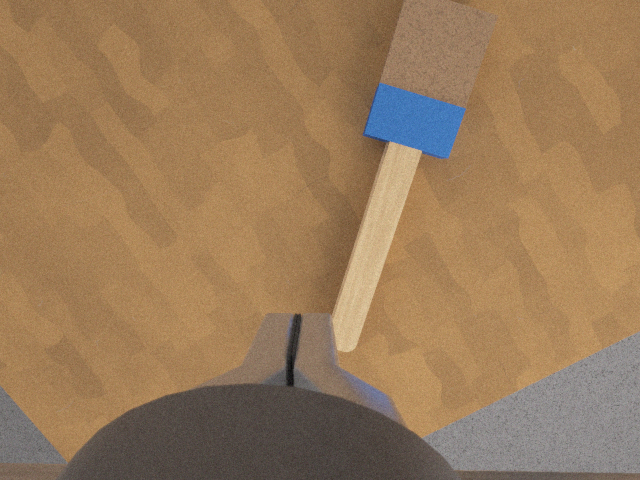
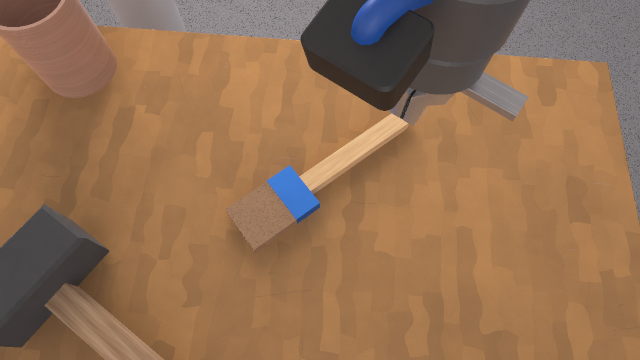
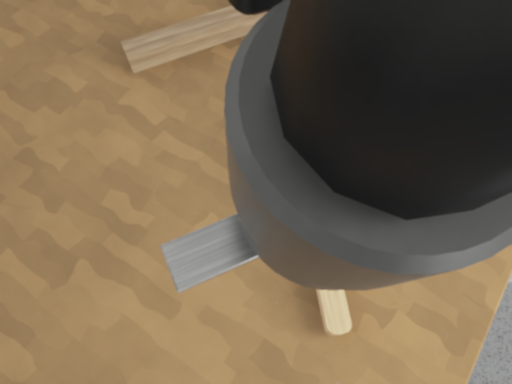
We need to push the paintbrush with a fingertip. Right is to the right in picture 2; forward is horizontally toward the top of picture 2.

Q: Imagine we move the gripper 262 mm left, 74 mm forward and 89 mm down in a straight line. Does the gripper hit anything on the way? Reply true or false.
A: true
